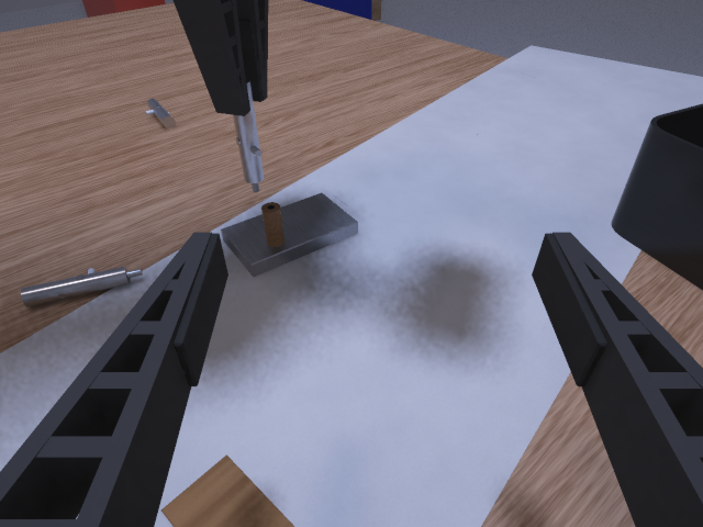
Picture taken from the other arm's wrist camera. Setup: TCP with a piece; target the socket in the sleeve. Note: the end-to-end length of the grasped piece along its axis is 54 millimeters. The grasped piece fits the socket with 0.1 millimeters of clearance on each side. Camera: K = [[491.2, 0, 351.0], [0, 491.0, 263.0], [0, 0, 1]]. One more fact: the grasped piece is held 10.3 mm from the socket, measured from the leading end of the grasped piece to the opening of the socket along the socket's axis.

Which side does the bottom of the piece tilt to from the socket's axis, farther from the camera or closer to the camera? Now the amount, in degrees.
0°
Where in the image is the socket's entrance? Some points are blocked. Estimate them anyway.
[270, 207]
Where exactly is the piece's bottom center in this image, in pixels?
[256, 190]
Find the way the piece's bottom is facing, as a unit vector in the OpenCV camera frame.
[0.02, 0.77, 0.64]
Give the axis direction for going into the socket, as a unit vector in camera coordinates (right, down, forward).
[0.02, 0.77, 0.64]
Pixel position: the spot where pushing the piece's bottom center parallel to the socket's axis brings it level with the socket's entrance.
[258, 208]
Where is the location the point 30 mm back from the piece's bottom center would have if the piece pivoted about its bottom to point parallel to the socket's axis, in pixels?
[247, 134]
